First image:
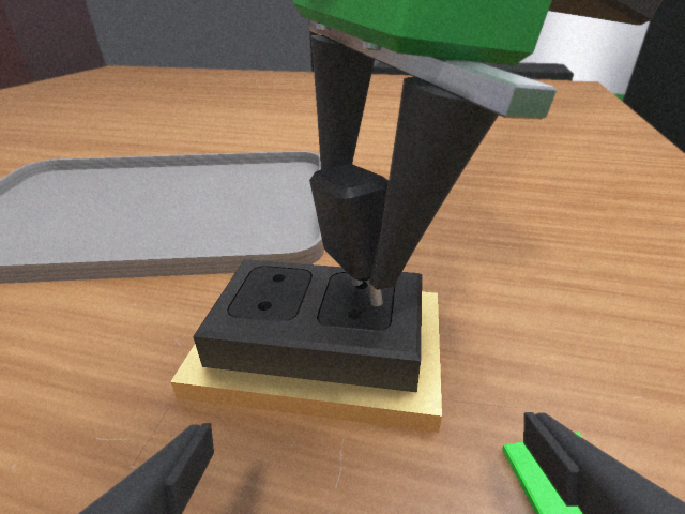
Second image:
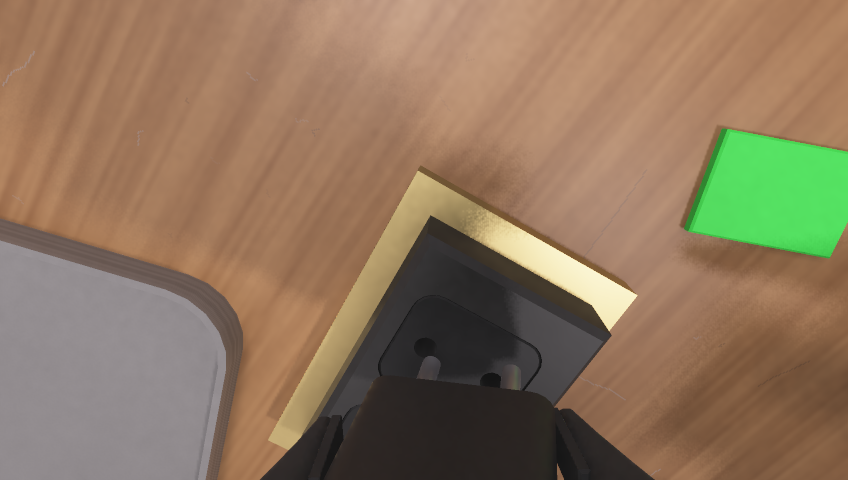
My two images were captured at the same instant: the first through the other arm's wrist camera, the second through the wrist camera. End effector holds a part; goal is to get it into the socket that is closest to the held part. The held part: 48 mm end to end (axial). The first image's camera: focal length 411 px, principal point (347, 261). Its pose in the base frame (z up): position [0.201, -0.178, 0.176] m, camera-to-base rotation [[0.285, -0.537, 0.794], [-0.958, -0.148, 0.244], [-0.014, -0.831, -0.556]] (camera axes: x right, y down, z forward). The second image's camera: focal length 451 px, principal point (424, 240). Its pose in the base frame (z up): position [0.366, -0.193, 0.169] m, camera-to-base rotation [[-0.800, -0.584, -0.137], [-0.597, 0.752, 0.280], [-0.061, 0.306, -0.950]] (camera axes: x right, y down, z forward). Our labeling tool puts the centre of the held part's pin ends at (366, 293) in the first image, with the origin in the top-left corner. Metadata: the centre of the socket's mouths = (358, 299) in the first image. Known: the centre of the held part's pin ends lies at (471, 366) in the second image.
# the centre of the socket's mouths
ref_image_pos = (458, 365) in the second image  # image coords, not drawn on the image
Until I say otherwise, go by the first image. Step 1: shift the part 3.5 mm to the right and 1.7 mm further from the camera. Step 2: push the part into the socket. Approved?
No. That move goes the wrong way. Tilt the part's back end 9° to the right and 7° nearer to the camera, pivoting on its tip. Turn it 32° clockwise, as seen from its back end. Shift the part 3.5 mm to the left and 1.7 mm further from the camera. Then slide it straight in.

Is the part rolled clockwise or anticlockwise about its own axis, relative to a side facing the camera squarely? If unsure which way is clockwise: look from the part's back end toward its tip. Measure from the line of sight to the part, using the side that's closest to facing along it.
anticlockwise

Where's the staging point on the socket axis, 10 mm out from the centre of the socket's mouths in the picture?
(358, 279)

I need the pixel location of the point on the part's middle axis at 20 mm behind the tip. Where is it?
(359, 248)

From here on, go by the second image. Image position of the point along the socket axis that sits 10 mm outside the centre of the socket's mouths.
(459, 390)

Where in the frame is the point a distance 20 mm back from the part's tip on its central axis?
(456, 430)

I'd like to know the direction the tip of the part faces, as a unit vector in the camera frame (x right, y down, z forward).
[0.24, -0.39, 0.89]

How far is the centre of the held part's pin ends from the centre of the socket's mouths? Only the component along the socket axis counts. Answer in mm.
4.2 mm

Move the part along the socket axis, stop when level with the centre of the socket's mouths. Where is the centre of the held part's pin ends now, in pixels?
(470, 356)

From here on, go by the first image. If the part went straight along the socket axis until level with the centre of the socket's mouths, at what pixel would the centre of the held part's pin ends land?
(366, 301)

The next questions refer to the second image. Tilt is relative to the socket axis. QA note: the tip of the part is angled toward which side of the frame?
Right
